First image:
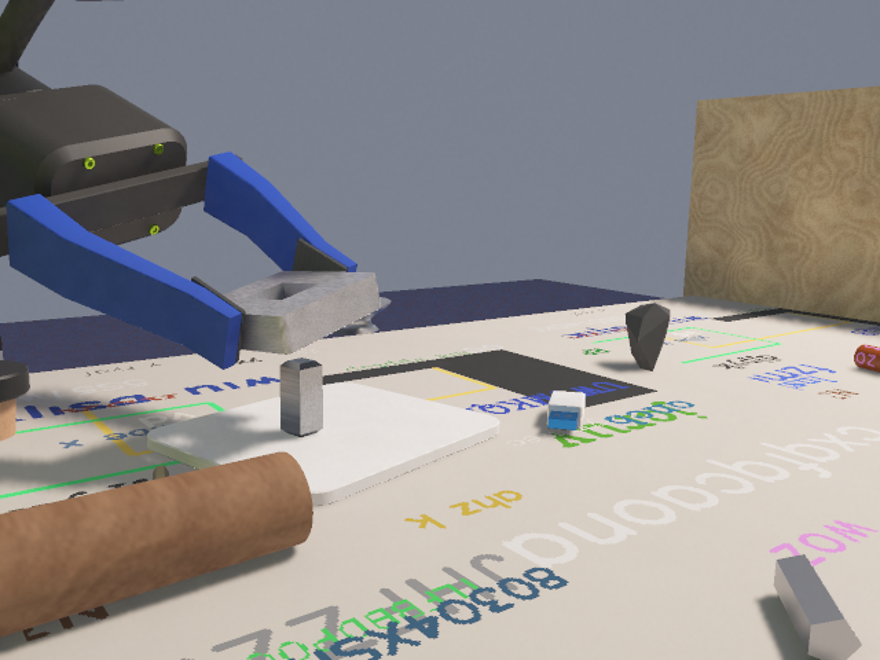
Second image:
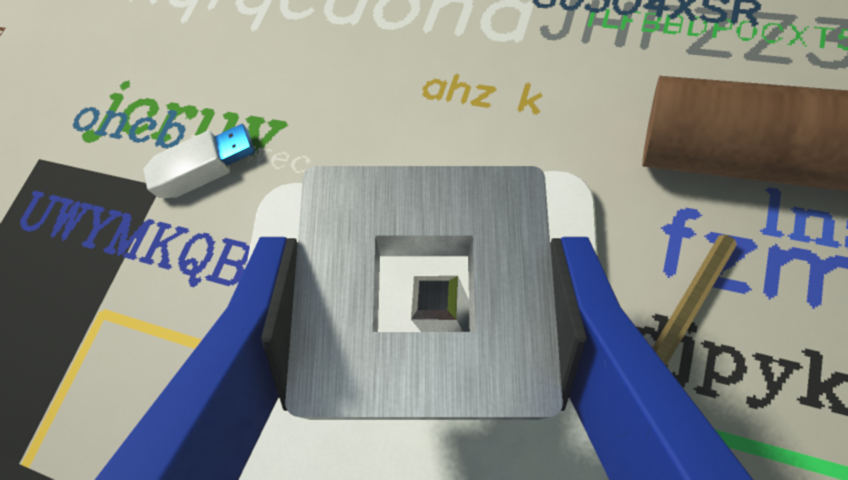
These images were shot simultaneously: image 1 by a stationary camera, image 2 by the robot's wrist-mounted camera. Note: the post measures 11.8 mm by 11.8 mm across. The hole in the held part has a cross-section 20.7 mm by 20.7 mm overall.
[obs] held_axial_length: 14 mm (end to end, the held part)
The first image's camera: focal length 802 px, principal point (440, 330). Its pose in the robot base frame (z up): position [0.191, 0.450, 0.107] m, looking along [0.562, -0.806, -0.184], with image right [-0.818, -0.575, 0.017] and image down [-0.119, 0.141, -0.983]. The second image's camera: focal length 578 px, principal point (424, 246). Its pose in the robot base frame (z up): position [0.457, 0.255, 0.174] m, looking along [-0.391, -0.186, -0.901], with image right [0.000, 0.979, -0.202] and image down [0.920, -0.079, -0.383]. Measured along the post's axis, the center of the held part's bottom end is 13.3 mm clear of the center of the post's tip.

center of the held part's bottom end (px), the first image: (290, 325)
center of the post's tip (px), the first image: (300, 360)
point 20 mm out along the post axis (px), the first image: (300, 310)
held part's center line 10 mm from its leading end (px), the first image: (284, 301)
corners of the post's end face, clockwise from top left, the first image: (286, 360), (301, 357), (315, 360), (300, 363)
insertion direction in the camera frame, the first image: [-0.02, 0.98, 0.18]
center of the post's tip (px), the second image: (433, 295)
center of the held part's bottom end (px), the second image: (424, 299)
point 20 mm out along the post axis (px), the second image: (416, 267)
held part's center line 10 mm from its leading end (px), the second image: (424, 287)
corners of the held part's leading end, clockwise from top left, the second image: (315, 192), (532, 192), (548, 420), (299, 420)
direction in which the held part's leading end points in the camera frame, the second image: [0.00, 0.33, 0.94]
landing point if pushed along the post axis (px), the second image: (434, 315)
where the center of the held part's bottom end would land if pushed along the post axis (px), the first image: (290, 358)
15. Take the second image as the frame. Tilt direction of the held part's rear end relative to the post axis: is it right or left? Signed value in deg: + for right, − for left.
11.6
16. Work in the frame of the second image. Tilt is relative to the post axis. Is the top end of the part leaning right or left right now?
Right
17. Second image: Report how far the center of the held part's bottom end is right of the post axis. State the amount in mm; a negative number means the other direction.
0.4
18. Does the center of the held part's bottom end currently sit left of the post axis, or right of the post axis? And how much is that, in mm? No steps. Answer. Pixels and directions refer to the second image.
right, 0.4 mm
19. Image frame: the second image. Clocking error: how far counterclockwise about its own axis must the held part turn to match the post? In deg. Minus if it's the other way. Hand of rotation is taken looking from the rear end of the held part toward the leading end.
-3.2
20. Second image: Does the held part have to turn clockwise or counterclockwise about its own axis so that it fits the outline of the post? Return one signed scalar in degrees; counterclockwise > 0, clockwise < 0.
-3.2
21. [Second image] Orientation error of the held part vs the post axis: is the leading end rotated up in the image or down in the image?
up
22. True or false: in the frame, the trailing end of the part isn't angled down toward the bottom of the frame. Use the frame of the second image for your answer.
False
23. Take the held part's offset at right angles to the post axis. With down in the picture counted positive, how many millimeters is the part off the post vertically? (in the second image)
5.3 mm
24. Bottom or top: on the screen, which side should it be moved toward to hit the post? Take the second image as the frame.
top
